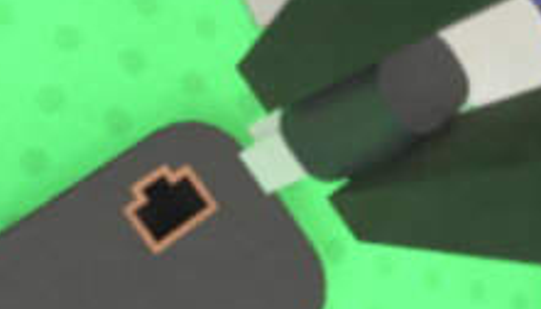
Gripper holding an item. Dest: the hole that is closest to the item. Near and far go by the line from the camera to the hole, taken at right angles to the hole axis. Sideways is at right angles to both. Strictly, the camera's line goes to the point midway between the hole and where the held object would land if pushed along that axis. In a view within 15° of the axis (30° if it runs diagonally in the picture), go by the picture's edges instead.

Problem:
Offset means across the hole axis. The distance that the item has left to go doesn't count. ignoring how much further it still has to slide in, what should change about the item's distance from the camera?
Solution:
make it closer
